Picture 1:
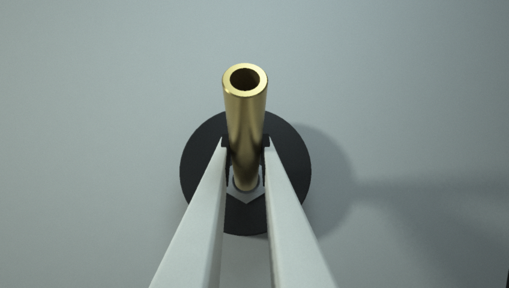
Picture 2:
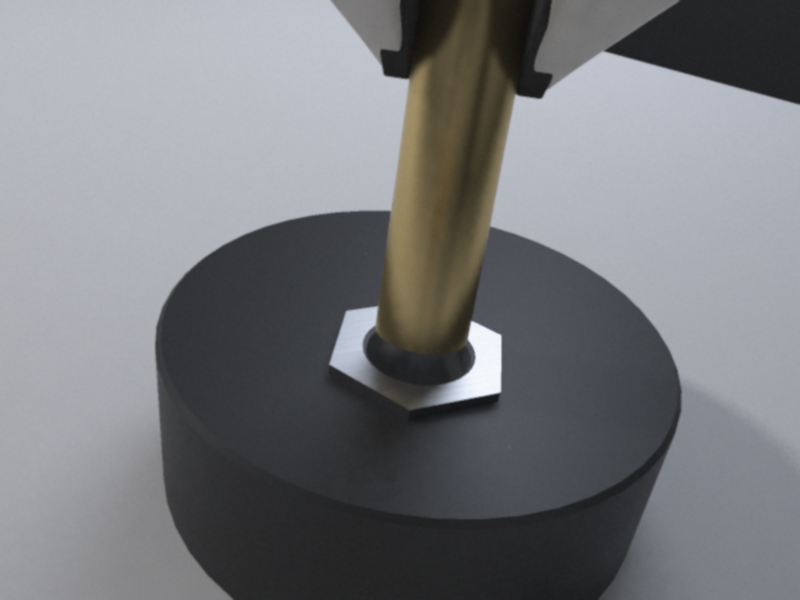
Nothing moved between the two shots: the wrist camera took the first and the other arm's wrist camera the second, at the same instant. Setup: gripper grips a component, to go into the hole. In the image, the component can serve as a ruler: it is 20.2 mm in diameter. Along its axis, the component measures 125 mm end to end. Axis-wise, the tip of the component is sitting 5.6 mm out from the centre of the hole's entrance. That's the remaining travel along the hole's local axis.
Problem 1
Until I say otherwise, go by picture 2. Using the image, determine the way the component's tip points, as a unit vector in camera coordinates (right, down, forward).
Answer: [-0.13, 0.90, 0.42]
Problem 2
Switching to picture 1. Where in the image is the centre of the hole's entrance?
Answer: [246, 179]
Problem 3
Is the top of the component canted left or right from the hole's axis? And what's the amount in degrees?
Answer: 0°
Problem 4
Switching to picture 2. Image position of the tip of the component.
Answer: [421, 331]
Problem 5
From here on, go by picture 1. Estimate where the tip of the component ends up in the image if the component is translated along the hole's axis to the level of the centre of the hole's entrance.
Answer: [246, 181]
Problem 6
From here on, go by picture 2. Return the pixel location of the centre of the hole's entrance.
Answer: [419, 349]
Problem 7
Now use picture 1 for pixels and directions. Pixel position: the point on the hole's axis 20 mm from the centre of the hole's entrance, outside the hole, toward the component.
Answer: [245, 174]
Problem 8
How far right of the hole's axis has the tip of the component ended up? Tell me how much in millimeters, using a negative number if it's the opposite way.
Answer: 0
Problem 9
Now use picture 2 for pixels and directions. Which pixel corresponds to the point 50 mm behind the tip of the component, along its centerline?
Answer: [460, 97]
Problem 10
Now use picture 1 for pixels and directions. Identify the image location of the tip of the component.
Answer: [246, 179]
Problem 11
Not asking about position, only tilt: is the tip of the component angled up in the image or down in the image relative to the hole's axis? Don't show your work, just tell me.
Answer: down
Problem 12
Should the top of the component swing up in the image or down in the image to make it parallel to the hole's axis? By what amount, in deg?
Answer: down, 8°
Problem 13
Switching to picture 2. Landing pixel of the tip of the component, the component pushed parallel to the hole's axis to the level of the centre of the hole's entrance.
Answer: [418, 351]
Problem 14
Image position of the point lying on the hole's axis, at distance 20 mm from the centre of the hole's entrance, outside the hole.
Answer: [431, 271]
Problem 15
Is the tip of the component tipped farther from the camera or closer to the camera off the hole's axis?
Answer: closer
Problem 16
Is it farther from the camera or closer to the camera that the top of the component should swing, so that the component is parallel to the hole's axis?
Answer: closer
